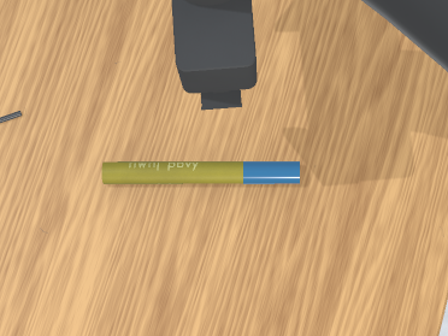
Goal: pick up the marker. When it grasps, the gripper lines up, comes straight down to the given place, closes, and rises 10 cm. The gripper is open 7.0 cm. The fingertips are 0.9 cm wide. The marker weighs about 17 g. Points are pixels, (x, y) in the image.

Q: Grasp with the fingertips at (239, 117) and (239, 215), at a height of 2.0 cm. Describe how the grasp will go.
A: The fingers miss it, and close on air.
